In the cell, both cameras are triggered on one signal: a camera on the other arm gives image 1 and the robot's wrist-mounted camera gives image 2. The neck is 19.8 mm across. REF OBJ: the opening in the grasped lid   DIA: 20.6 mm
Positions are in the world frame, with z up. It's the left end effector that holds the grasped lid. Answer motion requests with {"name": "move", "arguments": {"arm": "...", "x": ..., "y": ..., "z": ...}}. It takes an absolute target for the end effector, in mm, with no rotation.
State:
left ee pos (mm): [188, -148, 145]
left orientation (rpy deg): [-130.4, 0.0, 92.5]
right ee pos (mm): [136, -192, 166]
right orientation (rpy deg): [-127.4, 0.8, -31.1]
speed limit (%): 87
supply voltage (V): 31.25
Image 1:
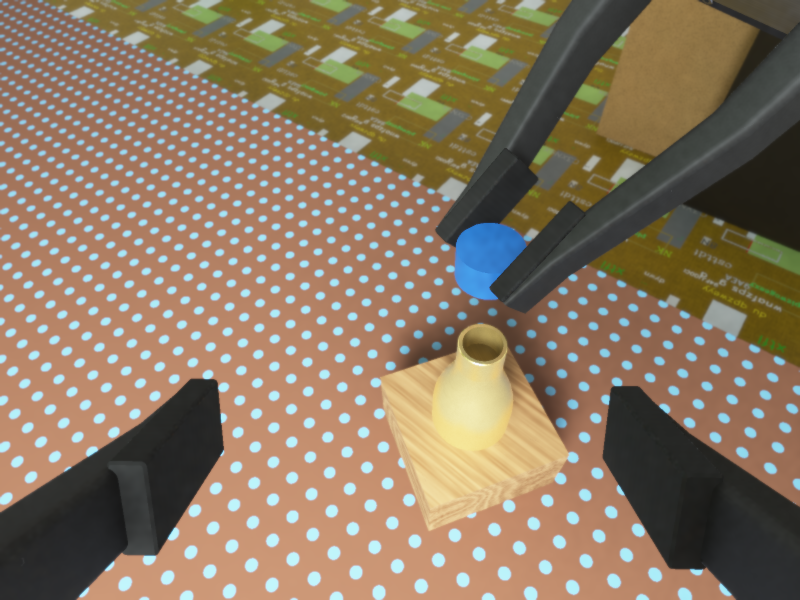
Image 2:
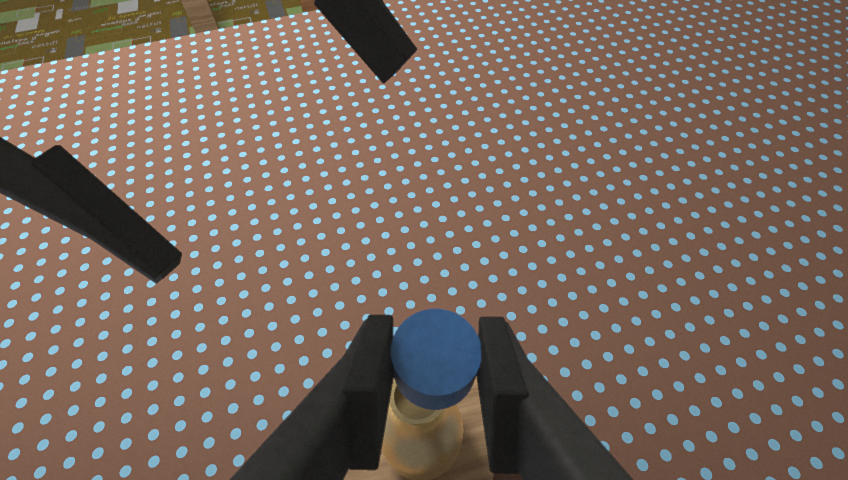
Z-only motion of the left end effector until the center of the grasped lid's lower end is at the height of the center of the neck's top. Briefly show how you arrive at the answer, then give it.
Now at [188, -148, 145]
Move by [0, 0, -36]
x: 188 + 0 = 188
y: -148 + 0 = -148
z: 145 - 36 = 109
Final answer: {"name": "move", "arguments": {"arm": "left", "x": 188, "y": -148, "z": 109}}
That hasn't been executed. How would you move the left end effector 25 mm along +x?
{"name": "move", "arguments": {"arm": "left", "x": 213, "y": -148, "z": 145}}
